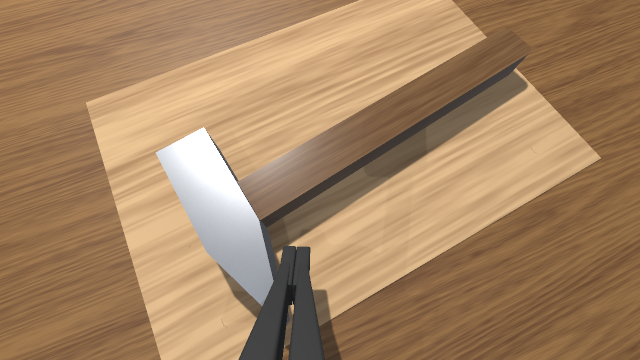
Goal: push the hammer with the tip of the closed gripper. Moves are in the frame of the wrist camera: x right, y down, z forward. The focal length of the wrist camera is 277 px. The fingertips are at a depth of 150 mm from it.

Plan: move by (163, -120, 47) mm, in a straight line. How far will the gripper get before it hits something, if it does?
All the way

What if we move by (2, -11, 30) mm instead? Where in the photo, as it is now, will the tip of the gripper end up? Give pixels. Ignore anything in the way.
(303, 226)
